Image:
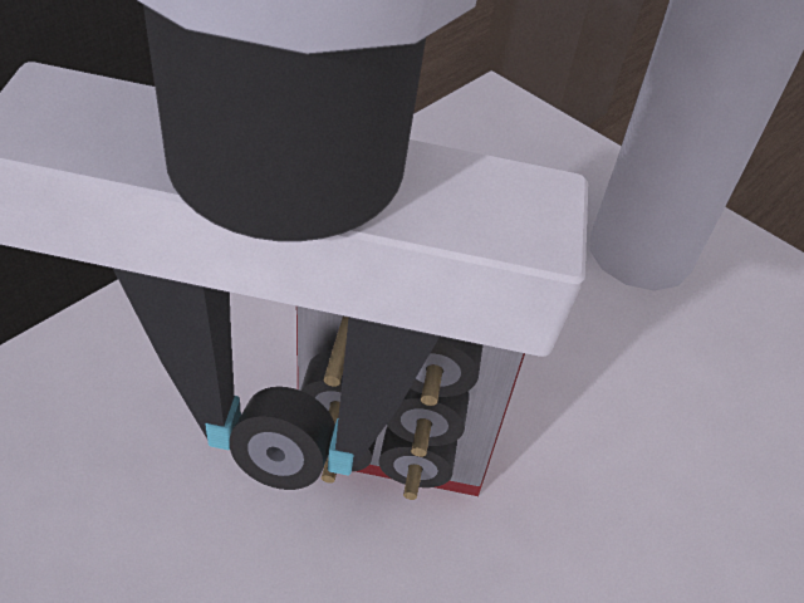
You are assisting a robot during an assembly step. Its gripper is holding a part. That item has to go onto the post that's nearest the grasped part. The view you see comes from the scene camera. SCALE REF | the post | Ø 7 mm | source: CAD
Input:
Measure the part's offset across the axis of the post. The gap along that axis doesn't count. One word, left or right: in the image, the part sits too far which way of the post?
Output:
left
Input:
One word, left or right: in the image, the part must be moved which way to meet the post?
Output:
right
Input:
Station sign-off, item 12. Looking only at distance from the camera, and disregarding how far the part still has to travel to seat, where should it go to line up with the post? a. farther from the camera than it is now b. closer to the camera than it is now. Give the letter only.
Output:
b
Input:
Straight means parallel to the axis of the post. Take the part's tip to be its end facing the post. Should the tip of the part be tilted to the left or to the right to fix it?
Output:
The tip should be tilted to the left.
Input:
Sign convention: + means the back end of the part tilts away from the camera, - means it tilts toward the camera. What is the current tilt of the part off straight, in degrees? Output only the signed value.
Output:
-13
